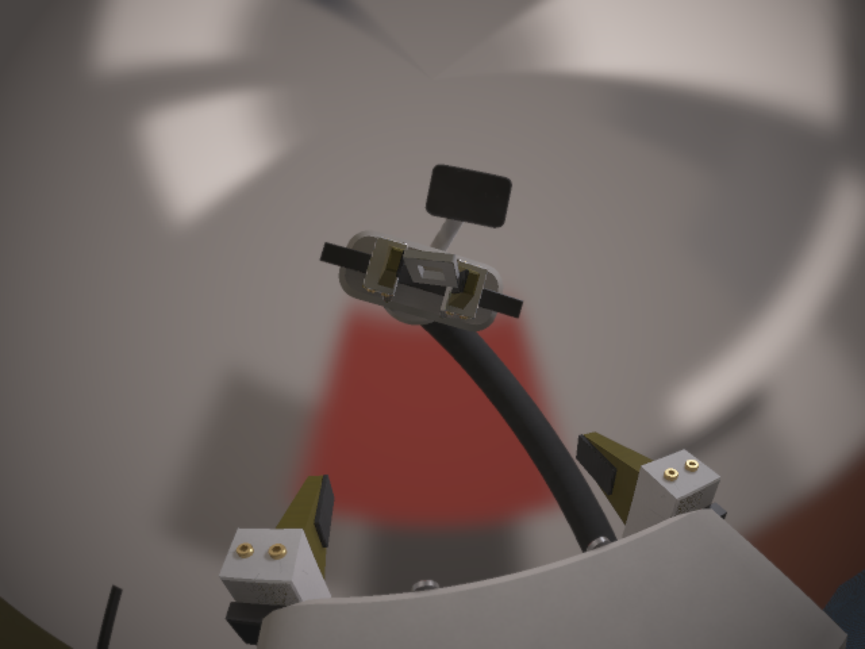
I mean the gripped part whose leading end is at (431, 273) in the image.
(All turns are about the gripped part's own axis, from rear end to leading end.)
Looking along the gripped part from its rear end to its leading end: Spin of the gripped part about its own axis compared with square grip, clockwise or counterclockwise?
Clockwise
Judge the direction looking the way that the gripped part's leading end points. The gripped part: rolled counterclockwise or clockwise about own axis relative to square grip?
Clockwise
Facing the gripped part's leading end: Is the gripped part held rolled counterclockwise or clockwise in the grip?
Counterclockwise
